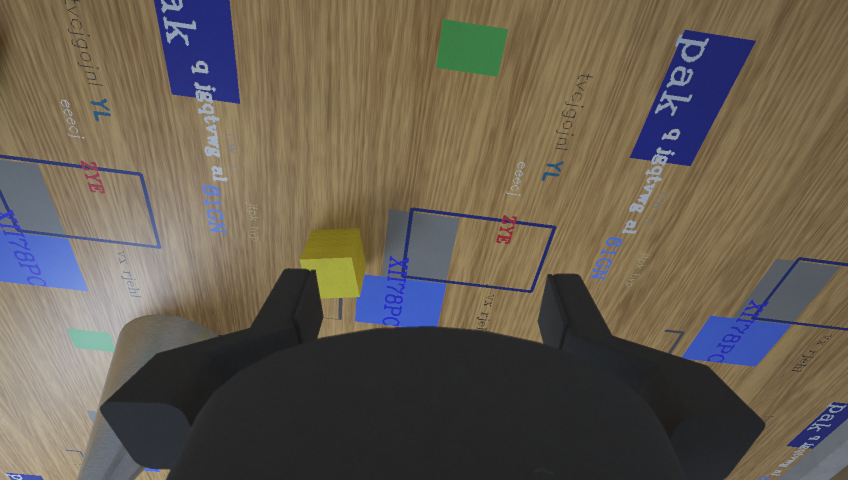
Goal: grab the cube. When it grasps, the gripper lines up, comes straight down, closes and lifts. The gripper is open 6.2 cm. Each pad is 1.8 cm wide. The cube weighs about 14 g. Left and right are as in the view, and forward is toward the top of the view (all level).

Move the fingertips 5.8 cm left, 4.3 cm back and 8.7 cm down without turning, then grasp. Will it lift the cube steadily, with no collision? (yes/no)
yes
